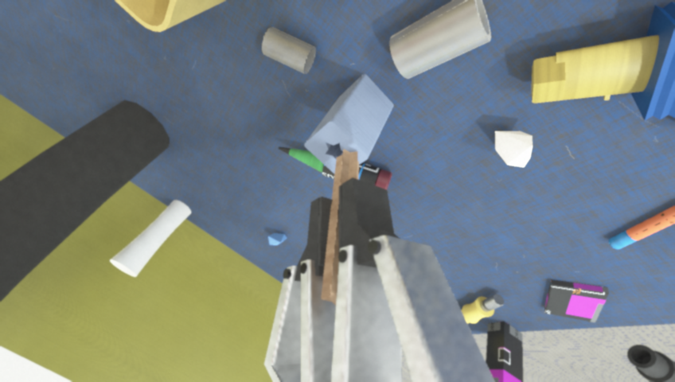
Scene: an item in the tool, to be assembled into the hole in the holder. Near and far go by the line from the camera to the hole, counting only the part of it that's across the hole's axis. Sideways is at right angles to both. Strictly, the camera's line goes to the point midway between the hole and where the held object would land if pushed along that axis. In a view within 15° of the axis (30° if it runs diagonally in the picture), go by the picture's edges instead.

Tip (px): (348, 156)
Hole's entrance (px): (335, 151)
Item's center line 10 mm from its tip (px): (347, 171)
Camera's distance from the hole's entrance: 15.5 cm
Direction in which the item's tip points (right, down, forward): [0.07, -0.76, 0.65]
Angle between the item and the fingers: 16°
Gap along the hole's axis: 1.7 mm
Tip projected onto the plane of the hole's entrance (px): (349, 154)

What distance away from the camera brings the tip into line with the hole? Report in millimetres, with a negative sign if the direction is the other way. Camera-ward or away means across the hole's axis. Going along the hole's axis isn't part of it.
+3.2

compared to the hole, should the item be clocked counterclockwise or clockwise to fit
counterclockwise

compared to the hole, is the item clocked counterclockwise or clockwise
clockwise

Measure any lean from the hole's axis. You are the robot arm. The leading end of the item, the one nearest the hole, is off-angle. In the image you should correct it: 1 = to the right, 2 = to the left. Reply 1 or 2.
1
